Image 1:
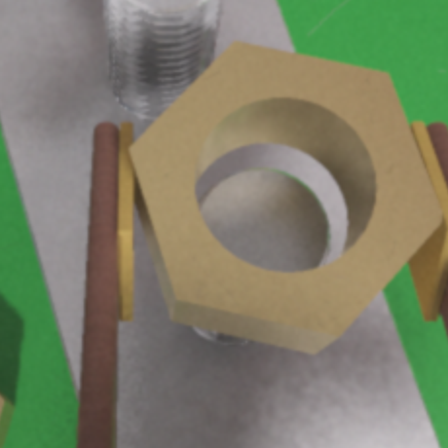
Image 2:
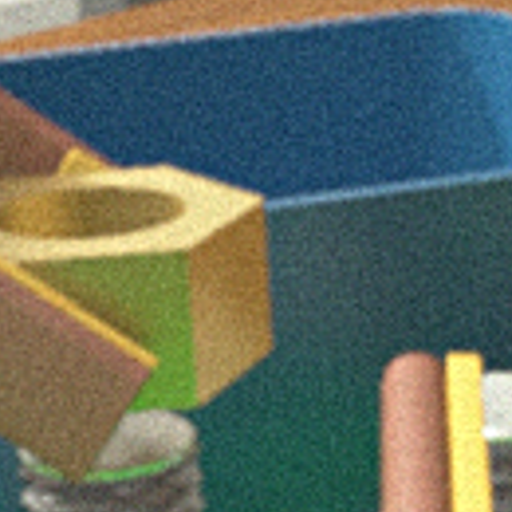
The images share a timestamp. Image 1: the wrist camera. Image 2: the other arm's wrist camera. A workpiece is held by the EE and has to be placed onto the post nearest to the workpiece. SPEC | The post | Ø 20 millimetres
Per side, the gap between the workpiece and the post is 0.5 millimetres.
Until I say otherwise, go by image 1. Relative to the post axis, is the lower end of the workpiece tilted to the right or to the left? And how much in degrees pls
0 deg
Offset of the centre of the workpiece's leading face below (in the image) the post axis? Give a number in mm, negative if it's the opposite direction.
0.1
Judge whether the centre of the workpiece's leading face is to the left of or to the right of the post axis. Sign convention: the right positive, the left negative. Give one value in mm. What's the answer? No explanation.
-0.3
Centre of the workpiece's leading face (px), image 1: (267, 219)
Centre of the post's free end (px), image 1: (262, 232)
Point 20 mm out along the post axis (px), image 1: (282, 194)
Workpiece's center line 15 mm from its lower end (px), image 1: (283, 187)
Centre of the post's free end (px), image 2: (107, 436)
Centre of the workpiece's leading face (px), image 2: (101, 365)
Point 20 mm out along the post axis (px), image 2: (91, 259)
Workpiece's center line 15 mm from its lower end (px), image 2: (89, 230)
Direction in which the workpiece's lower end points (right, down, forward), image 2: [0.04, 0.91, 0.41]
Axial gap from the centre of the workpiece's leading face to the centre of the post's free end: 8.0 mm
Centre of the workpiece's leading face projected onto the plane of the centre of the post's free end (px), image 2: (107, 435)
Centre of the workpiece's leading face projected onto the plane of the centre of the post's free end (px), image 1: (260, 233)
